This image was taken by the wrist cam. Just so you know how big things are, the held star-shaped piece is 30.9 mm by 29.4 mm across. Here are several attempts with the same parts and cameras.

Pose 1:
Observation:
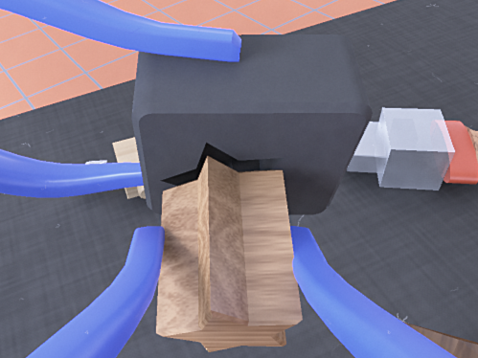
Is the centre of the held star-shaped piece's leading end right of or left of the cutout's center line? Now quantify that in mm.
0.0 mm
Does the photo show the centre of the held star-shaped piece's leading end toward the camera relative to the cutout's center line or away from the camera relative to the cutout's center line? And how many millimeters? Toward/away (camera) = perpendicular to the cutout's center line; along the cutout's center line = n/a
0.0 mm
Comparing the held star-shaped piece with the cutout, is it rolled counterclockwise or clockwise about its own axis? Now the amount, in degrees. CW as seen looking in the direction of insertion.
0 degrees
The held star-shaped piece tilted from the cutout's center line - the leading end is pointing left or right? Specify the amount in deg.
0 degrees
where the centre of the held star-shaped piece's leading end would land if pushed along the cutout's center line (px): (225, 180)
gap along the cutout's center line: 2.6 mm

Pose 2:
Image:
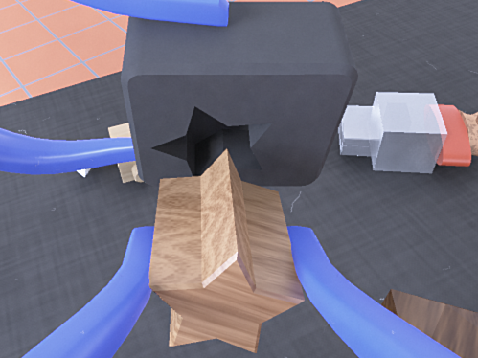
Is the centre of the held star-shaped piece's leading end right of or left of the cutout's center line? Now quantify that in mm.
0.0 mm
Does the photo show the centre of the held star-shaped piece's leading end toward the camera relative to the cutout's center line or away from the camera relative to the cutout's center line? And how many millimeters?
8.2 mm away
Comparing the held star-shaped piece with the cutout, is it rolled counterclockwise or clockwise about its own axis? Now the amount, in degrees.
25 degrees clockwise
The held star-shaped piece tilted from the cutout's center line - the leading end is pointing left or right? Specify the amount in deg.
1 degree left
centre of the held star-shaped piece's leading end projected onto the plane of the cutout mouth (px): (215, 166)
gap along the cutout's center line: 10.7 mm

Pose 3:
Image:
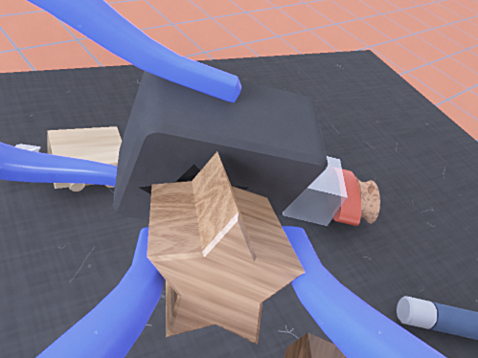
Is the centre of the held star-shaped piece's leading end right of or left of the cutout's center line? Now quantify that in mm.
3.8 mm right
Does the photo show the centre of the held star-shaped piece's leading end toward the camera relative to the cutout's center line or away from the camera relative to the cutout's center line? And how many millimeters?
10.5 mm toward
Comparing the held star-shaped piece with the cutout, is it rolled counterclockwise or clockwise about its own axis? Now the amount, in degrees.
9 degrees clockwise
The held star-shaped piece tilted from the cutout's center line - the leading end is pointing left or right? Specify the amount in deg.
4 degrees left
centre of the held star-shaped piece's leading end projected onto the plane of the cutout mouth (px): (206, 177)
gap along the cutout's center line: 9.6 mm

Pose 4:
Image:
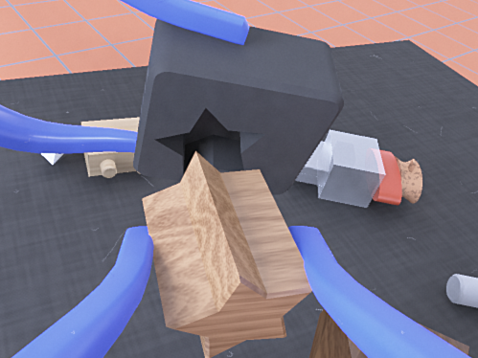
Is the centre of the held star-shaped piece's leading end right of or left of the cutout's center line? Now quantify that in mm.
2.0 mm left
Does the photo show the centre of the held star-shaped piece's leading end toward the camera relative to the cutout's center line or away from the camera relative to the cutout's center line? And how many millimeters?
5.2 mm toward
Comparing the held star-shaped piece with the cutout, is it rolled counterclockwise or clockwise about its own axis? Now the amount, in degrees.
0 degrees
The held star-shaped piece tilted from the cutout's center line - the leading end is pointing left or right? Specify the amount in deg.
14 degrees left
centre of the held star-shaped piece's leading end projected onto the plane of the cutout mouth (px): (204, 136)
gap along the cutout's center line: 20.6 mm

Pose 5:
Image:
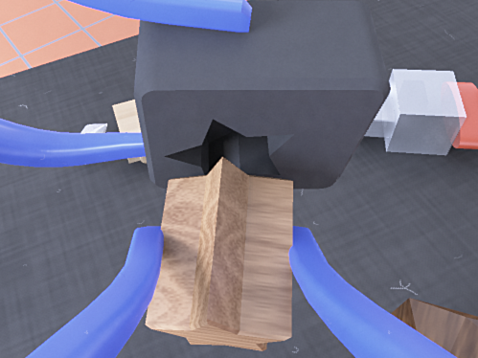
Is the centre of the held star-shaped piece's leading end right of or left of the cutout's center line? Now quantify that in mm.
0.4 mm left
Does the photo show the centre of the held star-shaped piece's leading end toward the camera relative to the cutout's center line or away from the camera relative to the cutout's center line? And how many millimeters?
5.9 mm away
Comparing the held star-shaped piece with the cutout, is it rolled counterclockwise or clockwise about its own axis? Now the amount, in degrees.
7 degrees clockwise
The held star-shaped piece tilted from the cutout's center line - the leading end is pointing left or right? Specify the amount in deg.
7 degrees right
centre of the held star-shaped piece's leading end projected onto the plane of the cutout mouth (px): (230, 167)
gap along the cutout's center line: 5.8 mm
